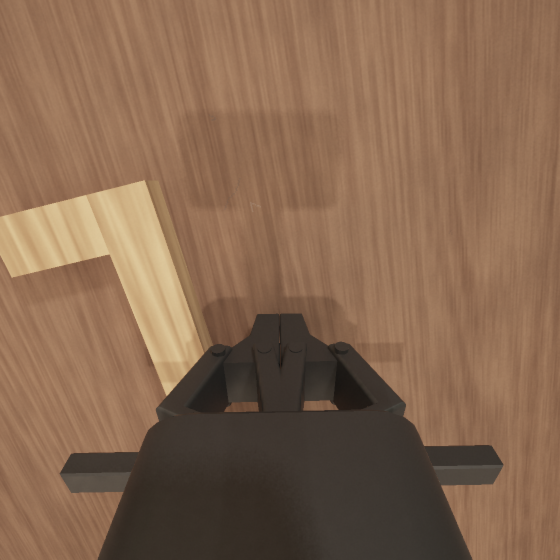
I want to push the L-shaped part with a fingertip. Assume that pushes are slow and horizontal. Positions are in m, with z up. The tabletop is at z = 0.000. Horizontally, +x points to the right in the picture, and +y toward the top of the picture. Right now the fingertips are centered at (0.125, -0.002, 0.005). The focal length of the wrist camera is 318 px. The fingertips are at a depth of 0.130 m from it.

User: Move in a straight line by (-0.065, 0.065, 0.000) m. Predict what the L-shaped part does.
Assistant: It slides, and turns counterclockwise by about 15° (seen from above).
